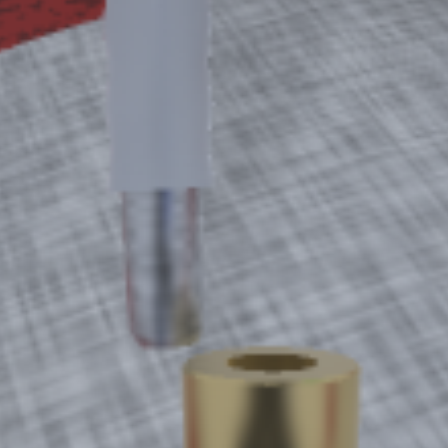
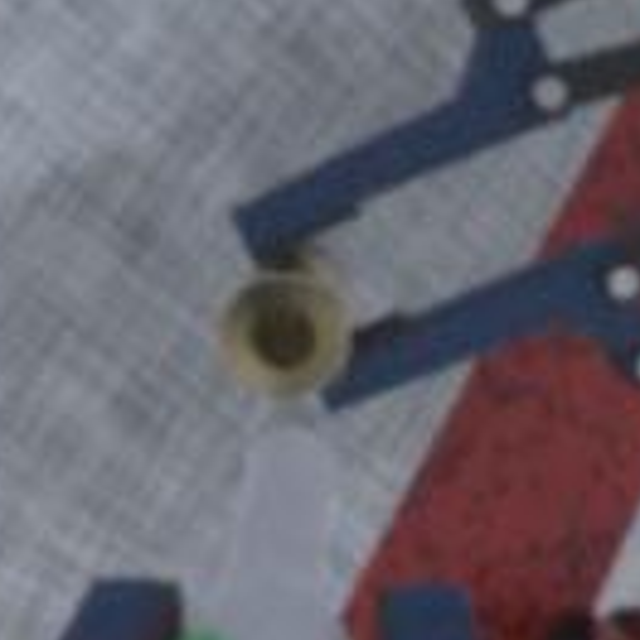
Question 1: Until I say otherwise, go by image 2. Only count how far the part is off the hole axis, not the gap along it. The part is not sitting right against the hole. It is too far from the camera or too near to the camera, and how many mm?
Too far from the camera, by 10.6 mm.
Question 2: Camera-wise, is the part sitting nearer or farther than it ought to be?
farther
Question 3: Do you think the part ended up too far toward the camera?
No
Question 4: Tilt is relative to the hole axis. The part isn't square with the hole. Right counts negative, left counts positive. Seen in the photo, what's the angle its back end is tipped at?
-2.0°
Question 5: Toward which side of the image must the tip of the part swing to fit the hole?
Right
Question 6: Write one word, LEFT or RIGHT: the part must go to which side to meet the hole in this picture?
LEFT
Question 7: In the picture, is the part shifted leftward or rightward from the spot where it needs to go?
It's shifted rightward.
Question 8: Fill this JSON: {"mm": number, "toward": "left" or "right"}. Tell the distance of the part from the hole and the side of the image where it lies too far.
{"mm": 4.7, "toward": "right"}
